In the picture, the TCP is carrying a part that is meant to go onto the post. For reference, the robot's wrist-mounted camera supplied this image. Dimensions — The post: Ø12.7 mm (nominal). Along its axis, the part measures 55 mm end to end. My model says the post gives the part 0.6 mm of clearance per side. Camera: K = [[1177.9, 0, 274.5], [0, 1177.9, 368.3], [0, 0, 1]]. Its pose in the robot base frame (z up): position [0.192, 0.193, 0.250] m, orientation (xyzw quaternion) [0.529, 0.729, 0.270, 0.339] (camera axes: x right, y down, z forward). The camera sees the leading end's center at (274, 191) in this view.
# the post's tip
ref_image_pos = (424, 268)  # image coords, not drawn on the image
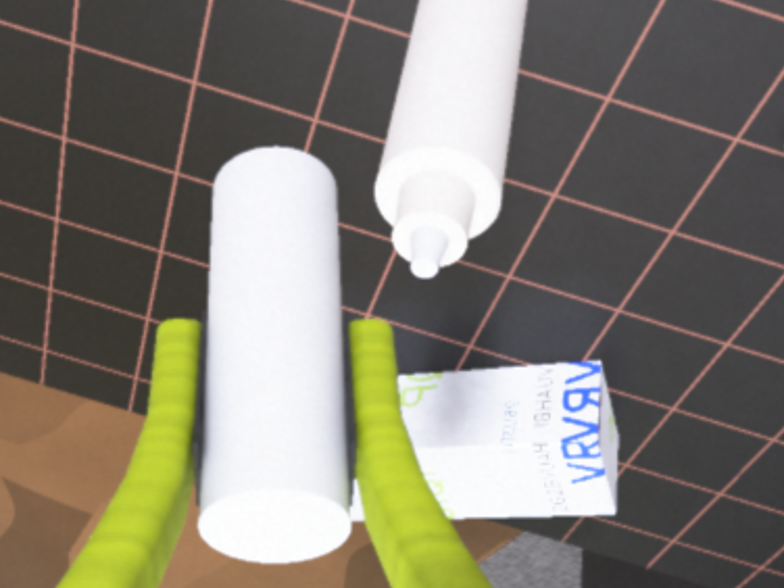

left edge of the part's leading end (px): (213, 186)
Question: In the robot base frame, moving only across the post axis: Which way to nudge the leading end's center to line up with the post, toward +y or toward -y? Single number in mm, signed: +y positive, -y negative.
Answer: 25
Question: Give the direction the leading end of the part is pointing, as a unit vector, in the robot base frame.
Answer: [-0.02, -0.22, -0.98]
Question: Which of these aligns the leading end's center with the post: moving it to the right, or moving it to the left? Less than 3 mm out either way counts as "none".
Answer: right
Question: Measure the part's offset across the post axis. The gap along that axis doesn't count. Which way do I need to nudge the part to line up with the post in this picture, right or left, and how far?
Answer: Right, 24 mm
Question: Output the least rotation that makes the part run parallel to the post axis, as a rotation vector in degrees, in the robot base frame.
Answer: [13, -1, 0]
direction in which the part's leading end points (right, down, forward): [0.00, -0.81, 0.59]
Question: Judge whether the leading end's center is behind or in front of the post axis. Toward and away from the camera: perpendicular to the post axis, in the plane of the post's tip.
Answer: in front
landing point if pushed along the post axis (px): (278, 181)
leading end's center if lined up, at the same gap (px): (422, 278)
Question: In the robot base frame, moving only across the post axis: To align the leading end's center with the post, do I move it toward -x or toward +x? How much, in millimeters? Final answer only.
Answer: +x, 8 mm
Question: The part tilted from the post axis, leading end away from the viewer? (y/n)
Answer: no
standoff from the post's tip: 2 mm
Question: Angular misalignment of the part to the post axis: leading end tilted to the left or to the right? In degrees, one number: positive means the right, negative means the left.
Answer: -12
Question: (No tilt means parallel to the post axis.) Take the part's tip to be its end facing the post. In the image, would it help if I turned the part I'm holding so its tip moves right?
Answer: Yes
